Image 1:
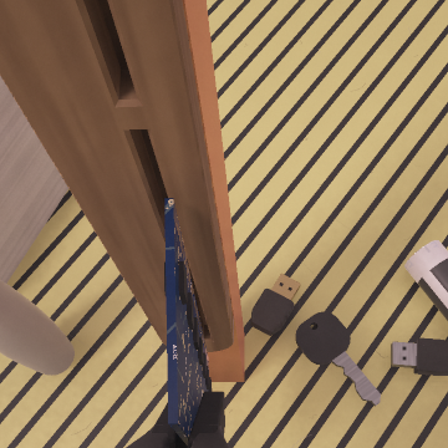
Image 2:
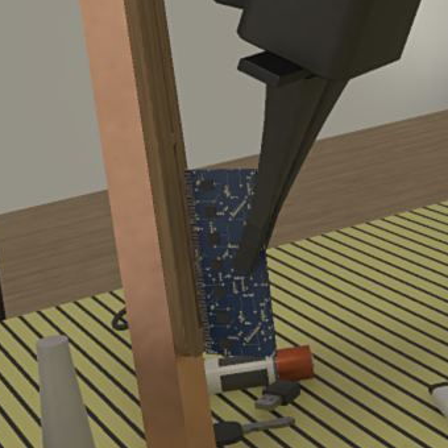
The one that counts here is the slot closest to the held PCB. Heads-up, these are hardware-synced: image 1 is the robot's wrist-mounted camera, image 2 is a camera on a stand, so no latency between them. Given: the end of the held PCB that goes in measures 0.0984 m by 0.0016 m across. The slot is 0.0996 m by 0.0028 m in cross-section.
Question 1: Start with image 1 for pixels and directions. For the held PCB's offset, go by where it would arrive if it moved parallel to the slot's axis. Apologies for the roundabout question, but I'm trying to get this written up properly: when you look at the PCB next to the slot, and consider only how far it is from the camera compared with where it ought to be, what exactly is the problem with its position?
It's too far from the camera

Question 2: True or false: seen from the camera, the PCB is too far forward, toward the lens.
False

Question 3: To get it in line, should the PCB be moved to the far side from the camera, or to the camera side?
To the camera side, 13.2 mm.

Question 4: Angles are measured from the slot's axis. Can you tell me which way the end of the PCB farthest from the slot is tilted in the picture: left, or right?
Right

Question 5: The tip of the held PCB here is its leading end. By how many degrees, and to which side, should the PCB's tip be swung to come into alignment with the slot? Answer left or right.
3 degrees, right

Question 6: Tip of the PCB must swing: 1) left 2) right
2

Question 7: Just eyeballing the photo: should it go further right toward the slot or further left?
It should go further left.

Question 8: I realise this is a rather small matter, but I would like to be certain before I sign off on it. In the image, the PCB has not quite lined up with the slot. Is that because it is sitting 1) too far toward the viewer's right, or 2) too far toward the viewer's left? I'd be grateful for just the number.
1

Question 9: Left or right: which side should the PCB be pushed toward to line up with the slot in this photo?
left

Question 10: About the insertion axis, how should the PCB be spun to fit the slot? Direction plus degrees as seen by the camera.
CCW 2°

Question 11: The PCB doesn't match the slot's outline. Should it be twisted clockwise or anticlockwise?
anticlockwise

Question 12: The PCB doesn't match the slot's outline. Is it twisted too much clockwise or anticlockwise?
clockwise
